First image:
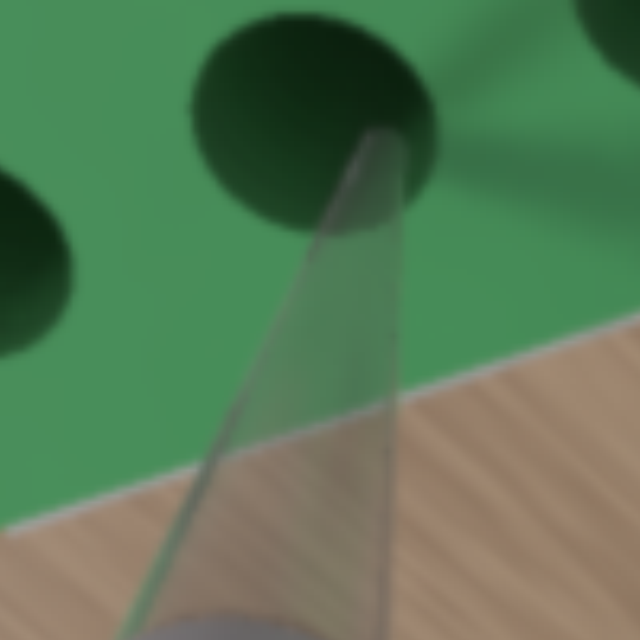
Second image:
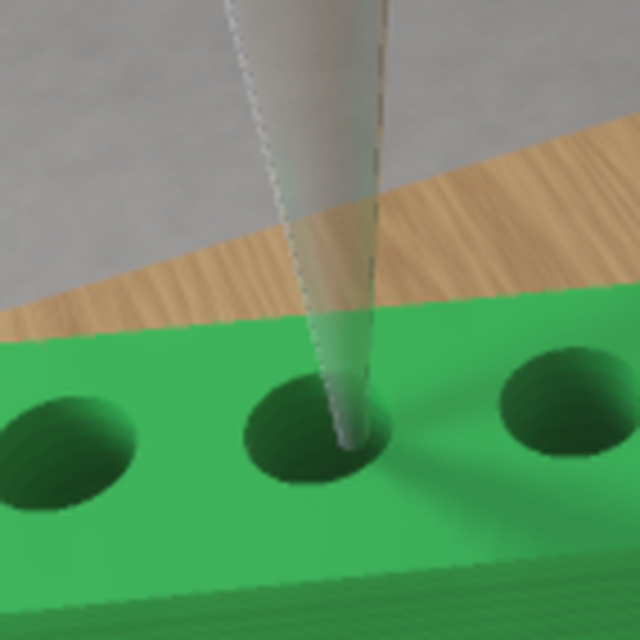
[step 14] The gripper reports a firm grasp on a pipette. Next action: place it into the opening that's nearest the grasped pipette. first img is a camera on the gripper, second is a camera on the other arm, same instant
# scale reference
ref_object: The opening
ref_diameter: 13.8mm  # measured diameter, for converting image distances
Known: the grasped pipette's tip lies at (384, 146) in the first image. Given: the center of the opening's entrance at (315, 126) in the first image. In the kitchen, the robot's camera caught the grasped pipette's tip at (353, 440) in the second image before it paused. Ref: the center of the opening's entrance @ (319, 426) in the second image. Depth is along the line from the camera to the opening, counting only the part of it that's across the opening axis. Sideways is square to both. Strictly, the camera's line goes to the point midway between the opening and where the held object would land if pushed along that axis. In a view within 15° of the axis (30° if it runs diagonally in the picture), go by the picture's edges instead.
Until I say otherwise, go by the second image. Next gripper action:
Tilt the pipette's rear end 5 deg left and 3 deg away from the camera, pivoting on its tip. Move the pipette 3 mm left and 3 mm away from the camera. Then slide it straight in.
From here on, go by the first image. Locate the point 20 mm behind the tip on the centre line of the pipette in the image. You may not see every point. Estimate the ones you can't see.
(339, 324)
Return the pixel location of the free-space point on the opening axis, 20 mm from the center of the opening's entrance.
(220, 302)
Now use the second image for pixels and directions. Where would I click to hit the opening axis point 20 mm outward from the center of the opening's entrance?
(277, 265)
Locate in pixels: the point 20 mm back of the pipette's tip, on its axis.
(337, 284)
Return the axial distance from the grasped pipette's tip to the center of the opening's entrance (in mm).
0 mm
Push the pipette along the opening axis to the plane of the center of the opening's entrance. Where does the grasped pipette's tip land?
(353, 442)
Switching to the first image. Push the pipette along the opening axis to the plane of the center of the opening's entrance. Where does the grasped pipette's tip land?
(385, 144)
